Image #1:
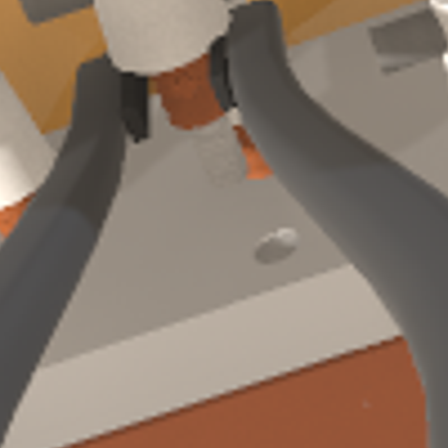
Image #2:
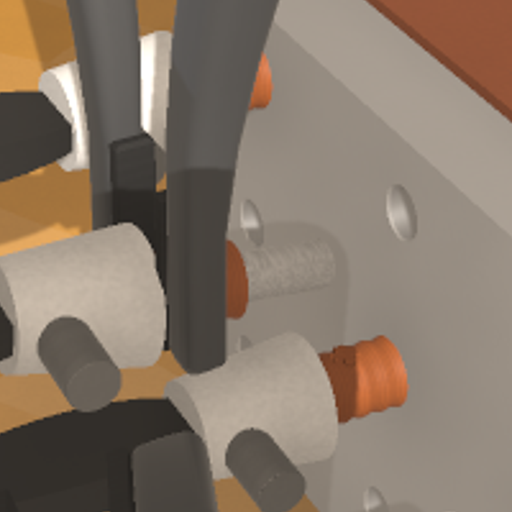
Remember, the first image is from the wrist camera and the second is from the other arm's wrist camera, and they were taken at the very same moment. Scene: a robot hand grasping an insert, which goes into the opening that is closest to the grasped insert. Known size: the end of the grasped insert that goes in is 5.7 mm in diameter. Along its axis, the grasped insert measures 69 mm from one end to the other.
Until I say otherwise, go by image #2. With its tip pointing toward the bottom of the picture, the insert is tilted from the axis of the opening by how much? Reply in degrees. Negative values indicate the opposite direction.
5

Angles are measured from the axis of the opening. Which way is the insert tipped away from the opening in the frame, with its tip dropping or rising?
dropping

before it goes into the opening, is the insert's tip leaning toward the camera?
no

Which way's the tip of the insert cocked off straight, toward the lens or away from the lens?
Away

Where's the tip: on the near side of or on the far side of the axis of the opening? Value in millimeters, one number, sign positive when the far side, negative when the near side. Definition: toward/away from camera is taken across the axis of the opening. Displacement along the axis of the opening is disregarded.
0
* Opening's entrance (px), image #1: [276, 246]
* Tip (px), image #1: [230, 175]
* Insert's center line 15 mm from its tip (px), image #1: [193, 88]
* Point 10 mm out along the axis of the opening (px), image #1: [251, 188]
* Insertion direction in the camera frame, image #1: [0.36, 0.85, 0.39]
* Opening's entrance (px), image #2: [401, 213]
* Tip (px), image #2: [323, 263]
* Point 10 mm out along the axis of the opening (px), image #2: [326, 233]
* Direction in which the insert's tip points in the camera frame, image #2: [0.92, -0.18, 0.36]
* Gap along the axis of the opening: 12 mm
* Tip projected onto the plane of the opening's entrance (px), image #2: [410, 240]
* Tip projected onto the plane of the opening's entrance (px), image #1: [259, 242]

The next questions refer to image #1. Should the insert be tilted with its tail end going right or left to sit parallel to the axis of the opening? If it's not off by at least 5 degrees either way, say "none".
none

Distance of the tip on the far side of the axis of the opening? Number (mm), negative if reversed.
3

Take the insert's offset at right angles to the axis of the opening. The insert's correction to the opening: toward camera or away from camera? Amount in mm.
Toward camera, 3 mm.
